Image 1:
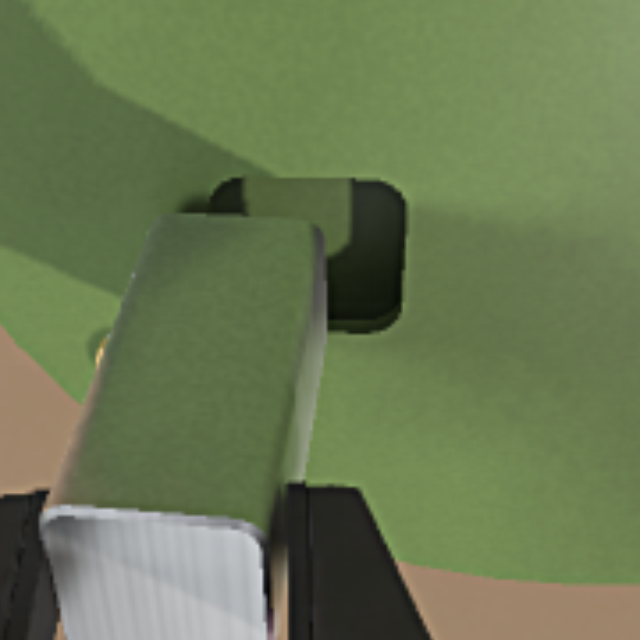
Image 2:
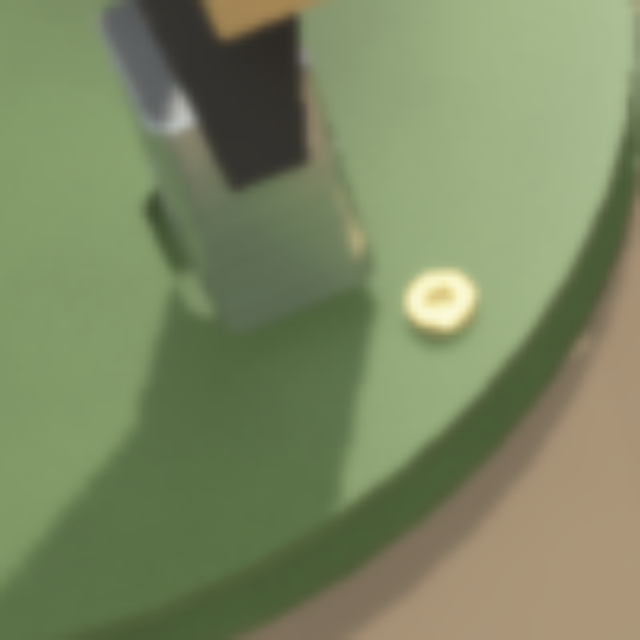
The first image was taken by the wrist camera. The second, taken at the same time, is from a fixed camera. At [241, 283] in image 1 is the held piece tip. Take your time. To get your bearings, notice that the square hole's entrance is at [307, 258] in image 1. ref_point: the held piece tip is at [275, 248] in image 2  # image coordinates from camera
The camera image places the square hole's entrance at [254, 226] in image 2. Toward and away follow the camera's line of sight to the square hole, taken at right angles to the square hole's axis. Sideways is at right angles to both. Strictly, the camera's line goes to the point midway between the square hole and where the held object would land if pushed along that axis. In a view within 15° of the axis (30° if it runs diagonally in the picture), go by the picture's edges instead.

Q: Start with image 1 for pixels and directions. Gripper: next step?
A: Swing the held piece's back end 5° to the right, pivoting on its tip. Move the held piece 0.0052 m to the right and 0.0011 m toward the viewer. Then slide it straight in.
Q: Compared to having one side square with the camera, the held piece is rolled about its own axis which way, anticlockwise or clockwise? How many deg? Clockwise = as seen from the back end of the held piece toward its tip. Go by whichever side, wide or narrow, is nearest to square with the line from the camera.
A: anticlockwise, 15°
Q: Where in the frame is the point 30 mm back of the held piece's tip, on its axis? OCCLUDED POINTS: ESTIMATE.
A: [162, 579]
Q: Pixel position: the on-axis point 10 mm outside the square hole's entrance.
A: [302, 338]
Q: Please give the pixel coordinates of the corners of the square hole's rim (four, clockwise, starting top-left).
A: [206, 175], [409, 179], [400, 334], [215, 330]
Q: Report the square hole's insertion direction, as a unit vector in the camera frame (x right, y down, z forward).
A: [0.05, -0.60, 0.80]
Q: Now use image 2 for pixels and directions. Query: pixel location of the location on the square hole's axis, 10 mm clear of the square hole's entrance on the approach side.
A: [230, 154]
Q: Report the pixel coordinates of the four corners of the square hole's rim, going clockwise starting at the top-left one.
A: [134, 193], [312, 127], [375, 258], [195, 327]
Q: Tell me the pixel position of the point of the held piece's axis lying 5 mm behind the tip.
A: [264, 216]
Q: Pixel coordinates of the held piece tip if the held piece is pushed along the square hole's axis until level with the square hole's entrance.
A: [282, 267]
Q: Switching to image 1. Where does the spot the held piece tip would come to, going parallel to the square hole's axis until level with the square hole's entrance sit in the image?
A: [243, 262]
